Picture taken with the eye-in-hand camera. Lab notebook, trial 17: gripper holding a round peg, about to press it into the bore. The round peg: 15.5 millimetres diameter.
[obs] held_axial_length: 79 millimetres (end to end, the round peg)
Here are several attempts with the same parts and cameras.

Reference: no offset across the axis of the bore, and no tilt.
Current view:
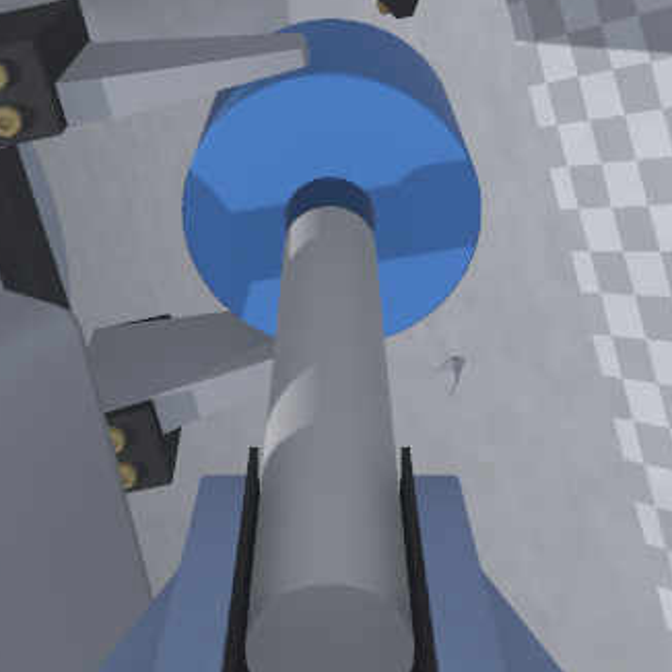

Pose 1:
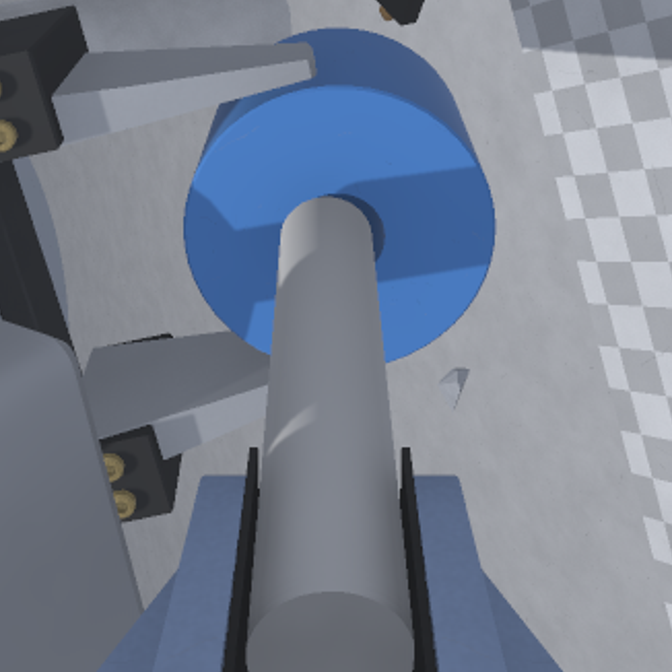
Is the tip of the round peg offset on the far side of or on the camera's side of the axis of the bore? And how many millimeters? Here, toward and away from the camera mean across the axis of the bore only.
1.8 mm to the camera's side
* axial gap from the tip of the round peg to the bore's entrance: 3.9 mm

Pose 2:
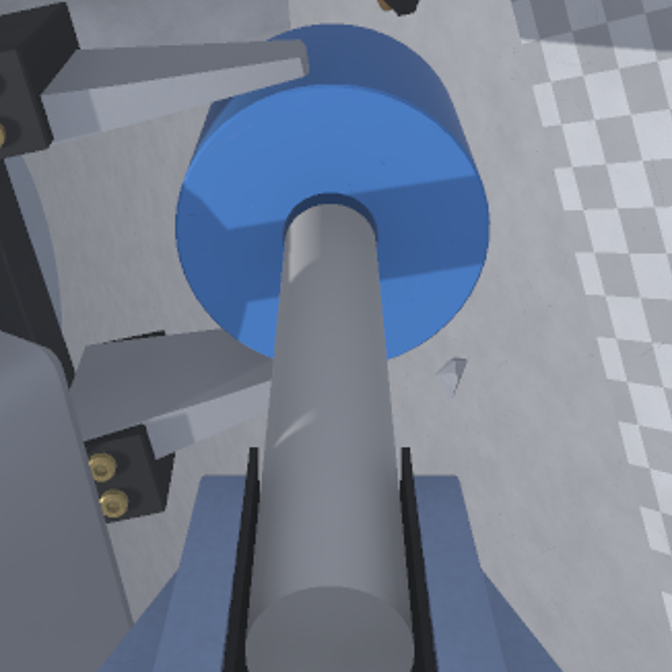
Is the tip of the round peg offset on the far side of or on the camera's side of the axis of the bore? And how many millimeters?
0.3 mm to the far side
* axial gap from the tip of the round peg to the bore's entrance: 2.7 mm

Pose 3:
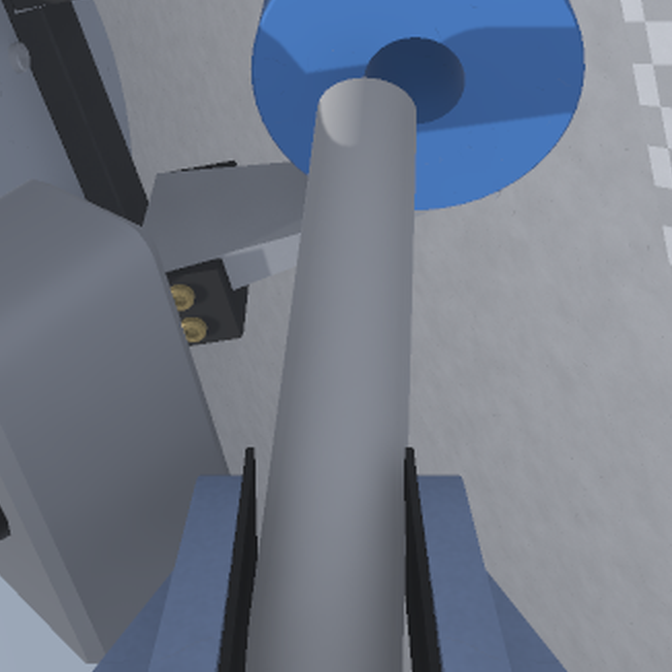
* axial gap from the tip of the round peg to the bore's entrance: 9.5 mm

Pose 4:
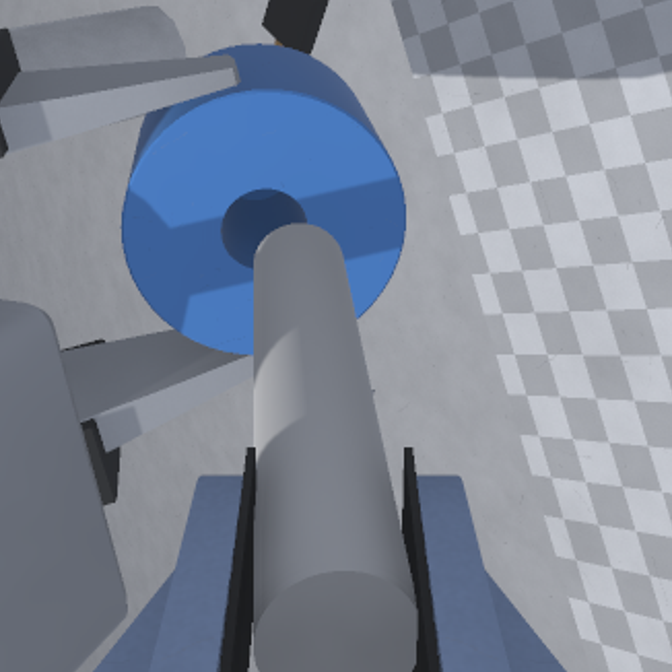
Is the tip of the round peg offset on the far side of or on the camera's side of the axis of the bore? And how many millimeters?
0.9 mm to the camera's side
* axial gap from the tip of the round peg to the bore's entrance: 19.8 mm

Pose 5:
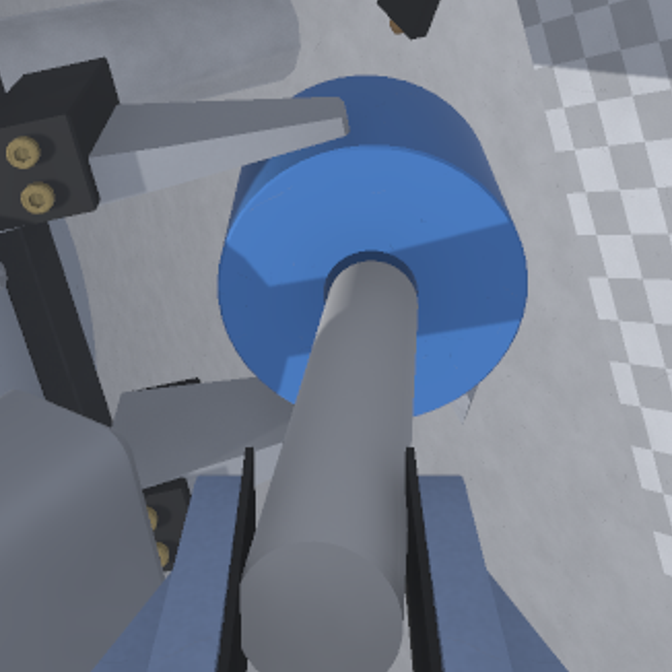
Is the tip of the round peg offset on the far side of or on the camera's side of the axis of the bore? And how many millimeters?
0.5 mm to the far side
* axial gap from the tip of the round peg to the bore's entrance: 3.0 mm

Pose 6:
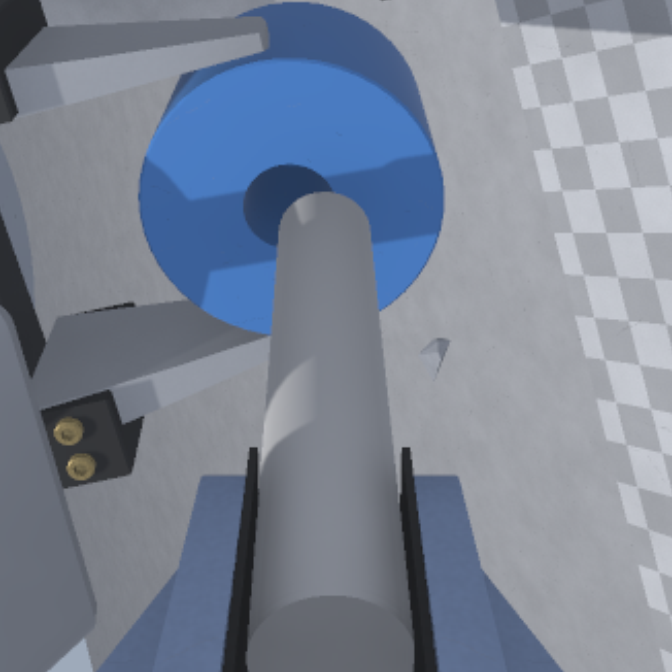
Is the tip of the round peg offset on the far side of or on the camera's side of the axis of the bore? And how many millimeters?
0.3 mm to the far side
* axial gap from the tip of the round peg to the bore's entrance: 8.7 mm

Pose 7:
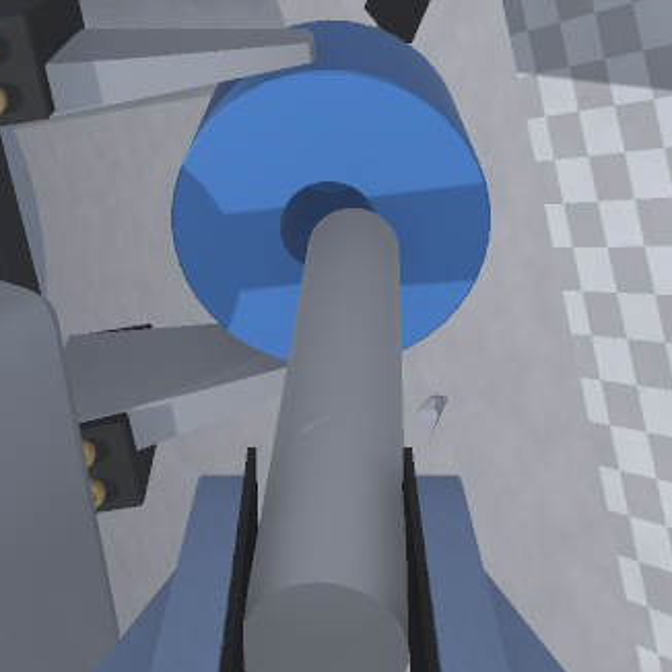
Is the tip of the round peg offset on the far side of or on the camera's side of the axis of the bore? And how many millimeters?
3.9 mm to the far side
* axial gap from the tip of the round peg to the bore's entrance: 0.8 mm
